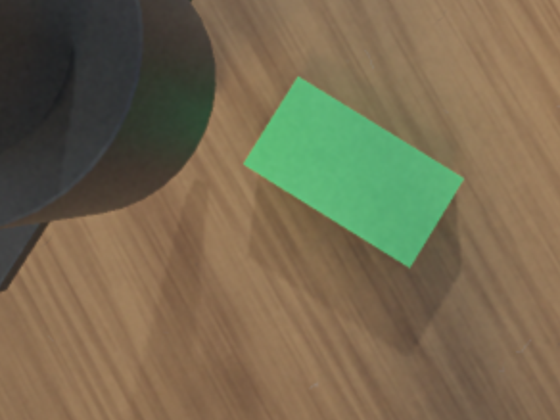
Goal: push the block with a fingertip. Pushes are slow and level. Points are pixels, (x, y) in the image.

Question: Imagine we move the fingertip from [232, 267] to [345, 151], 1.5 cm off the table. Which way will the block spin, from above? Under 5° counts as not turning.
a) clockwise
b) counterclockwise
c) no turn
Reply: a
